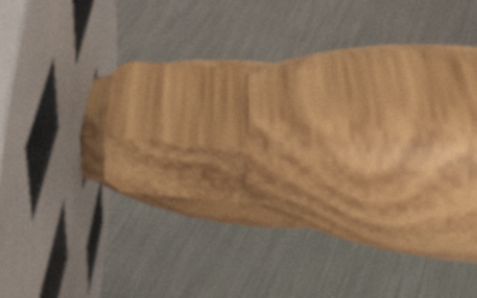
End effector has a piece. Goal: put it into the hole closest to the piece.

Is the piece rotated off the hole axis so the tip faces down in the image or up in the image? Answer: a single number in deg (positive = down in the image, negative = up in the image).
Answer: 1
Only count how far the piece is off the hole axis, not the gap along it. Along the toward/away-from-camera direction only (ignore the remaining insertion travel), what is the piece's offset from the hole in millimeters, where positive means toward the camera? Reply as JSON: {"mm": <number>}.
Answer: {"mm": -10.6}
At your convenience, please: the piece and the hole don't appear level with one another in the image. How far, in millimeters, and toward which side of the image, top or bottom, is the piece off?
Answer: Toward the top, 3.0 mm
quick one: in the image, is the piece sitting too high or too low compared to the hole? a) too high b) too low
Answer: a
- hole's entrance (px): [43, 136]
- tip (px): [109, 123]
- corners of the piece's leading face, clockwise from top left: [114, 69], [114, 114], [105, 180], [103, 133]
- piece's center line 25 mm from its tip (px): [263, 135]
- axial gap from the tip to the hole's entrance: 9.0 mm
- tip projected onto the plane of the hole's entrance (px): [56, 118]
